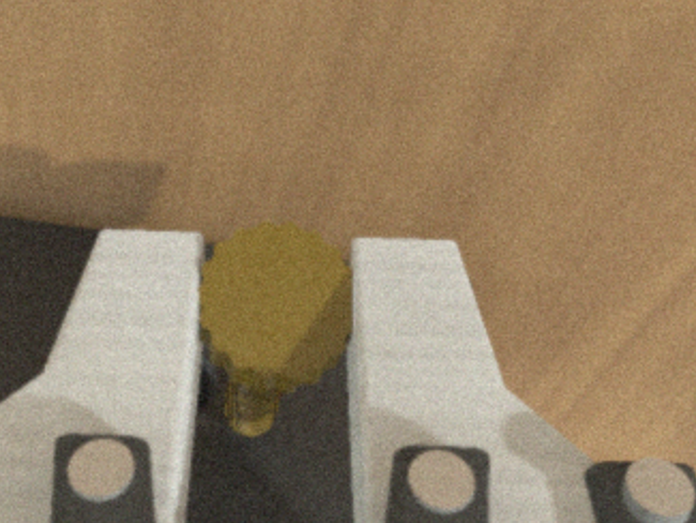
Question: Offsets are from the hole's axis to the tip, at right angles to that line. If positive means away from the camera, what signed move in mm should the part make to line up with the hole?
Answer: +2.8 mm
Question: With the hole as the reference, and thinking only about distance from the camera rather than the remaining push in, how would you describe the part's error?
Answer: Closer to the camera than the target
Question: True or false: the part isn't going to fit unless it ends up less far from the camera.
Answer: False
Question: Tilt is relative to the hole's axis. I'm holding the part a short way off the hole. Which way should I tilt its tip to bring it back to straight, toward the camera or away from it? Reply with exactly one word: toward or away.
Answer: toward
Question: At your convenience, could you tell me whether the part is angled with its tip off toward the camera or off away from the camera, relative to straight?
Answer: Away
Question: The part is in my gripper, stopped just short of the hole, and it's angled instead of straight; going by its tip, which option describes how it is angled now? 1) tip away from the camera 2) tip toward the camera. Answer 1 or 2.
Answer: 1
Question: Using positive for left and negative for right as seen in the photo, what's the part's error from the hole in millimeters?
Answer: -8.3 mm
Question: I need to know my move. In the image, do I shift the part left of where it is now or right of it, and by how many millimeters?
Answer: Left of it, 8.3 mm
